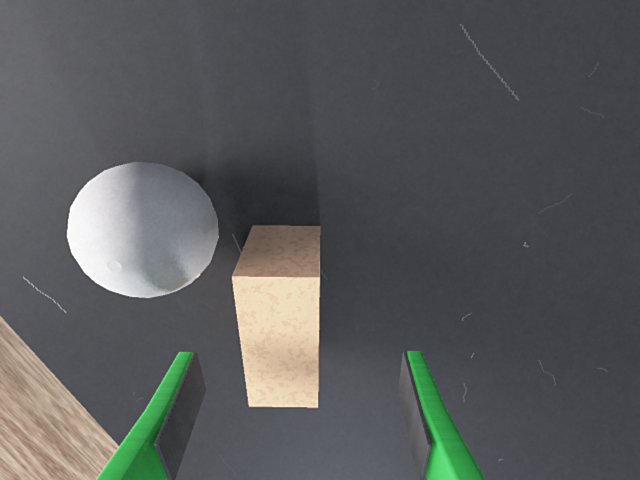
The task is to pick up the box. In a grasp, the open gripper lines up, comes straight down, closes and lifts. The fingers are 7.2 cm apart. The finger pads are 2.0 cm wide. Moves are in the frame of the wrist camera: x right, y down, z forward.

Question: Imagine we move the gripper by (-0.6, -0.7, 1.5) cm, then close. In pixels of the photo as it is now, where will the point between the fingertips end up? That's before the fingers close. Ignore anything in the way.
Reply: (288, 339)

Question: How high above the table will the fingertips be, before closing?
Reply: 3.4 cm

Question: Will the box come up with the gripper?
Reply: Yes.
